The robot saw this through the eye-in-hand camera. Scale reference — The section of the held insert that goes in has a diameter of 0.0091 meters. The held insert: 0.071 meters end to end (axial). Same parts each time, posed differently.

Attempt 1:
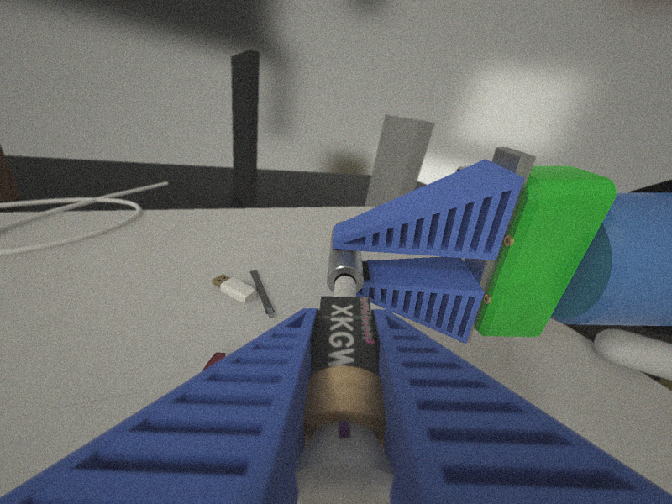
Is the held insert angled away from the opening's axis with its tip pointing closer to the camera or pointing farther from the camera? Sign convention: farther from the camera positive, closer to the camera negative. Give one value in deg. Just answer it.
0
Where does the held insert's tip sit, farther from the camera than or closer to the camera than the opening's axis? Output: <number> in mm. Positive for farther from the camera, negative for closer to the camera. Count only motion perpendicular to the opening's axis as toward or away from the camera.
-3
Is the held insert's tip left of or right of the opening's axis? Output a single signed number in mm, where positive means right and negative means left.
0

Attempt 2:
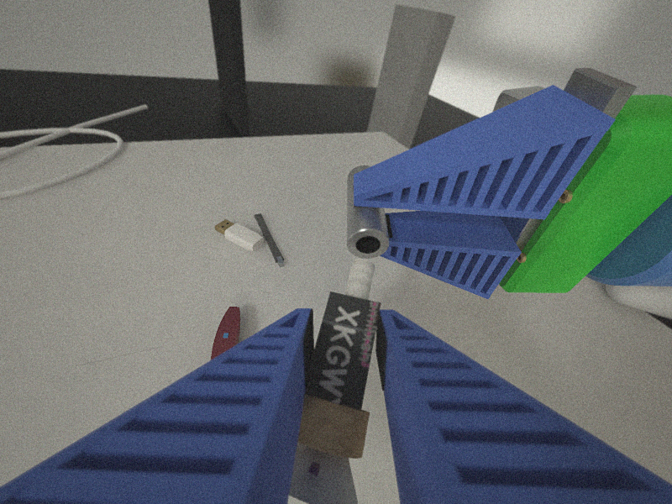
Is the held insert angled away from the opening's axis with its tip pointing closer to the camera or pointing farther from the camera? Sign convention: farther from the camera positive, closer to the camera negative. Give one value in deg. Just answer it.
-14
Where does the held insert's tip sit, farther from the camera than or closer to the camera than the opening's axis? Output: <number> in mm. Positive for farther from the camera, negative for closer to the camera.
3
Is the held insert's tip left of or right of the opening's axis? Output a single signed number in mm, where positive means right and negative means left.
-2

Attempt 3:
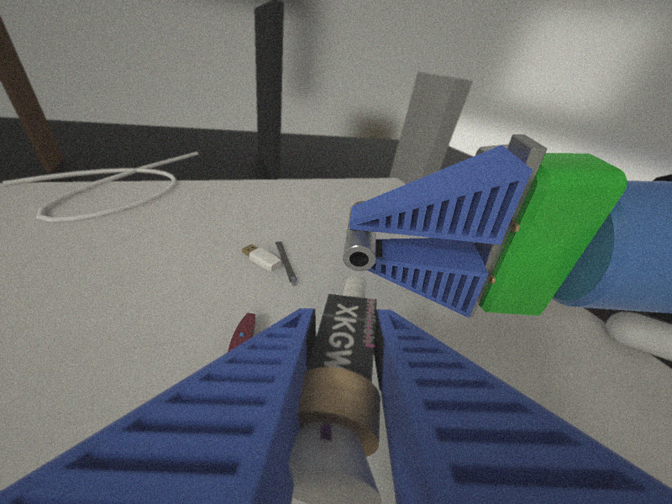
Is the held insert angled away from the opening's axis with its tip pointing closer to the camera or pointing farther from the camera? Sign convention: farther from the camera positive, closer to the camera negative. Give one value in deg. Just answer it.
5
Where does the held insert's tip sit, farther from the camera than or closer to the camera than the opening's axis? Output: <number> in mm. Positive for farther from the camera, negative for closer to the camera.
-6

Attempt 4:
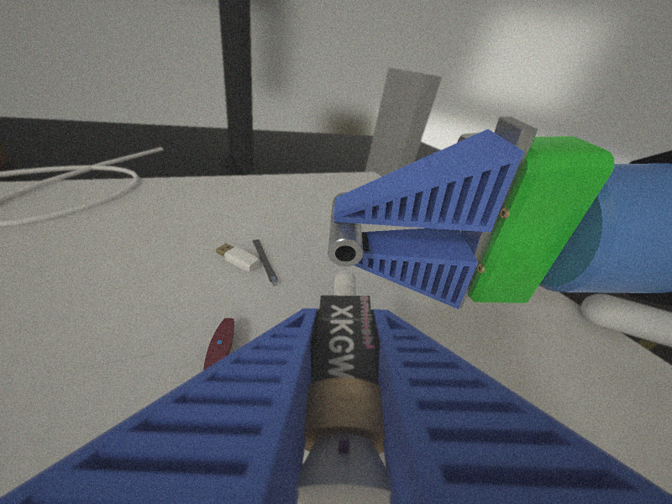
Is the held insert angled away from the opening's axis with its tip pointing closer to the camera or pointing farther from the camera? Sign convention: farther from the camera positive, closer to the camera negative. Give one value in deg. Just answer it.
0
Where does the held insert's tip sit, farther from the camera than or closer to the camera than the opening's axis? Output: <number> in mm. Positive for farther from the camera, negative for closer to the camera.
0
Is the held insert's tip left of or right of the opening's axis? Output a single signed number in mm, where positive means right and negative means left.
0

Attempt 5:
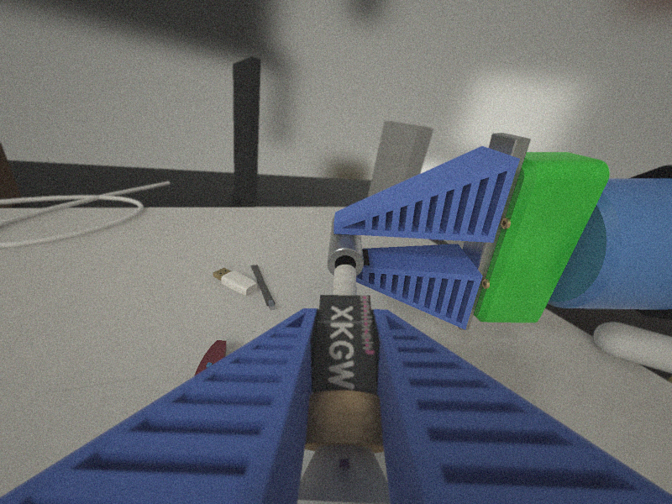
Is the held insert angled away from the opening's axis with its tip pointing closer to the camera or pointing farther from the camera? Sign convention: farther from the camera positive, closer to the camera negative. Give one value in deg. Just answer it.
-18
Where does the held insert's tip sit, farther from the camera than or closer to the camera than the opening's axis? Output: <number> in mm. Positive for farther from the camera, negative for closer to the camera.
-4
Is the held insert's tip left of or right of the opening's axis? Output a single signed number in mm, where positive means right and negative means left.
0

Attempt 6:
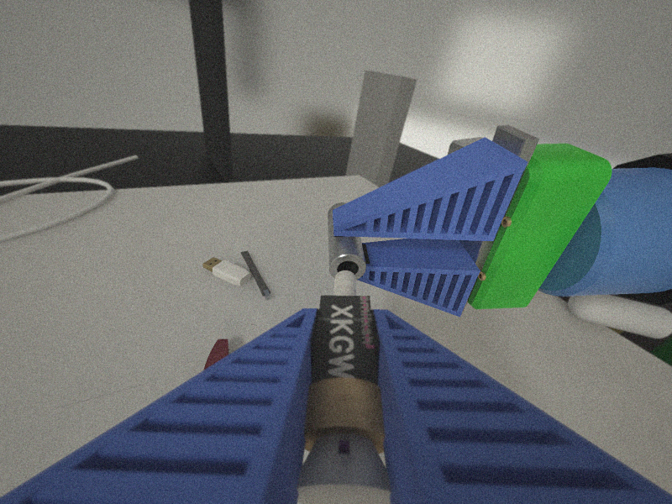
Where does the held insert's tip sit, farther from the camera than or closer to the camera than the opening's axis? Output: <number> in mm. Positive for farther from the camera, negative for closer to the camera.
-2
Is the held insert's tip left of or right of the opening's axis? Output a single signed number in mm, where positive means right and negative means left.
-2

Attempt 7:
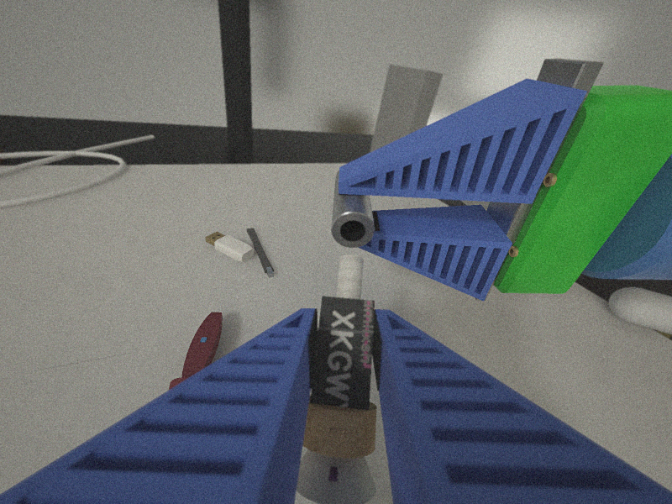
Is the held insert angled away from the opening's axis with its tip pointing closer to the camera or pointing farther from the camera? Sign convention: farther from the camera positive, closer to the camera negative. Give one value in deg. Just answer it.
-33
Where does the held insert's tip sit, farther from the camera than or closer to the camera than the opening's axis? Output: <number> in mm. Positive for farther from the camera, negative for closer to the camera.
7
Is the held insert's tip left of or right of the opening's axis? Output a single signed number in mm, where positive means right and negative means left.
-1

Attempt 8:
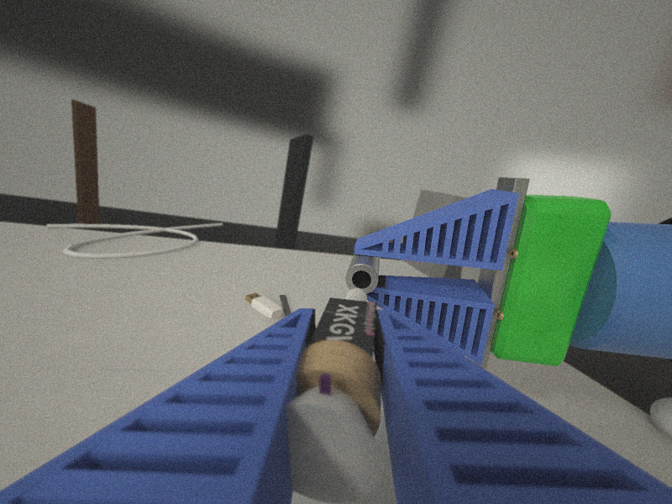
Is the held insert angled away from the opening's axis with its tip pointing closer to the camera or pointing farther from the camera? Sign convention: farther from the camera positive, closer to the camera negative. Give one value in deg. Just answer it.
0
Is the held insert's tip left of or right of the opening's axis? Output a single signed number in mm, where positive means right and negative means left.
0
